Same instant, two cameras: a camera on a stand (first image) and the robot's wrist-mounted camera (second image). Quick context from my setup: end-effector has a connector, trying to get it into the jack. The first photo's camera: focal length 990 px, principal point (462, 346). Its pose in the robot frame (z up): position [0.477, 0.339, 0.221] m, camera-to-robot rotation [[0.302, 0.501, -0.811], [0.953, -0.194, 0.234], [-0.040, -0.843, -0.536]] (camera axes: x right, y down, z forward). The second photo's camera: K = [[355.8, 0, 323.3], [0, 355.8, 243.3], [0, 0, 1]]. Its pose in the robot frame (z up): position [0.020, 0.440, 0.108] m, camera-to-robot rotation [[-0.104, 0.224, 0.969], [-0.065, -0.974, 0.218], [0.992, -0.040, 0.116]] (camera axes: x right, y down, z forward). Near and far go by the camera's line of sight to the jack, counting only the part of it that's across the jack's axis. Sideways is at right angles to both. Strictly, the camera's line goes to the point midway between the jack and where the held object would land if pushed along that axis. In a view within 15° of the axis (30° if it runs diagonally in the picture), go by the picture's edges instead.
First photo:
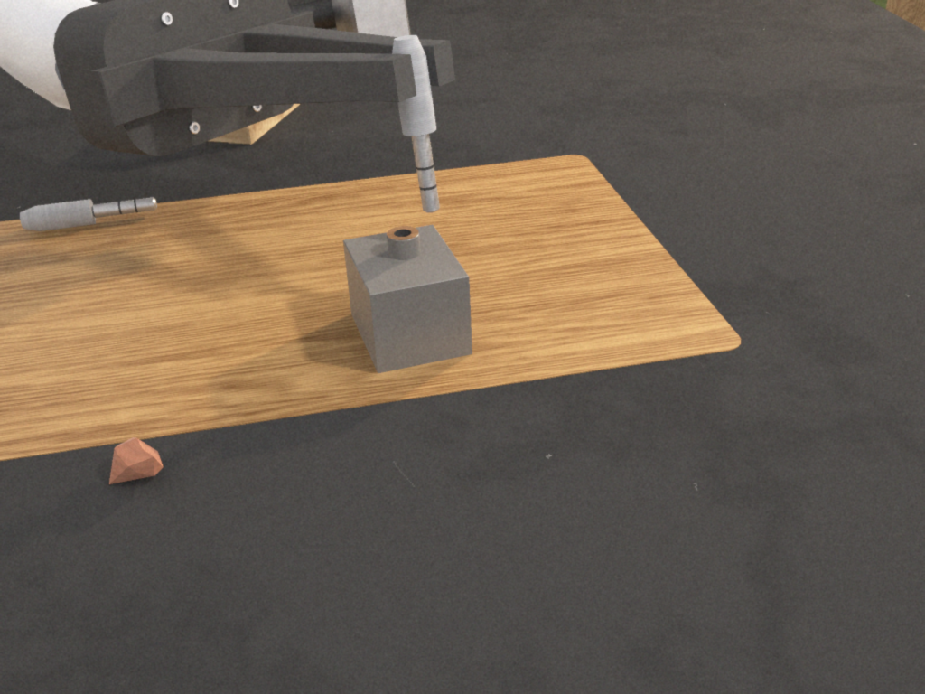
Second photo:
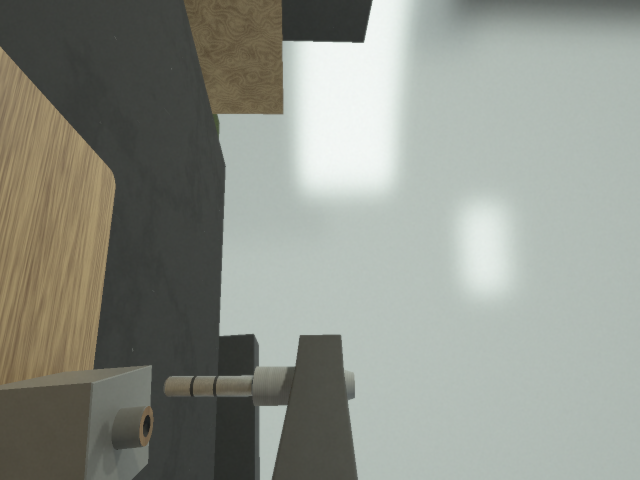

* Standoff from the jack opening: 6.3 mm
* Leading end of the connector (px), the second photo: (166, 386)
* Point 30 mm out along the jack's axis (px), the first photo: (396, 156)
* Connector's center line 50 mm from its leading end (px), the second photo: (316, 385)
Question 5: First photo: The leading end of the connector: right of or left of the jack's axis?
Right
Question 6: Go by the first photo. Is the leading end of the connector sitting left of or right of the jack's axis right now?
Right
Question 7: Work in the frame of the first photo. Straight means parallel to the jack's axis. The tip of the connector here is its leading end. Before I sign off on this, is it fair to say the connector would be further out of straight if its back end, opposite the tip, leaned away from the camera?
Yes
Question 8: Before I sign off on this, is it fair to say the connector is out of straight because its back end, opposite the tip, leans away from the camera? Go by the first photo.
Yes
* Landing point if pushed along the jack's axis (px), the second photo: (146, 388)
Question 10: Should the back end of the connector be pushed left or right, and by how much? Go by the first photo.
Right, 4.7°
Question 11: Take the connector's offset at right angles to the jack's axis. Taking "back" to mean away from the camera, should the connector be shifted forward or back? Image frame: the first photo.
forward
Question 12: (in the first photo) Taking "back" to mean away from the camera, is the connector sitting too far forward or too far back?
too far back
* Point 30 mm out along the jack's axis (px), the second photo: (239, 417)
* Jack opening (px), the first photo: (402, 233)
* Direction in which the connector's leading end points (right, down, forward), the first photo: [0.13, 0.88, 0.45]
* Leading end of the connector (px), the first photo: (431, 210)
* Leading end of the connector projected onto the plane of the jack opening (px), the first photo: (432, 226)
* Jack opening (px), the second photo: (146, 425)
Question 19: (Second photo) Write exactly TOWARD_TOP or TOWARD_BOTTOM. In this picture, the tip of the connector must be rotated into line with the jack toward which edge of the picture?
TOWARD_BOTTOM
